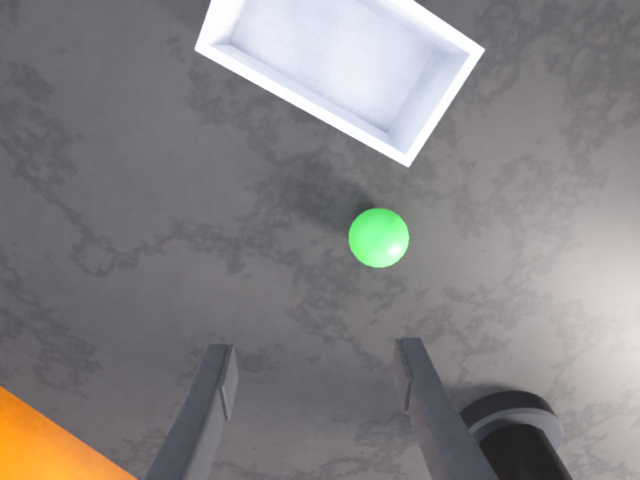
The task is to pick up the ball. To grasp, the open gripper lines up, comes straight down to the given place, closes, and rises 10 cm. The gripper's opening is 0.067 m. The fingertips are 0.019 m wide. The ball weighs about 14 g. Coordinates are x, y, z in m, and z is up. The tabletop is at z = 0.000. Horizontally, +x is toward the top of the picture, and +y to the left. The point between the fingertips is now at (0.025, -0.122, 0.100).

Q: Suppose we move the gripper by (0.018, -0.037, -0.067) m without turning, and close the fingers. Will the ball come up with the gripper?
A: No.
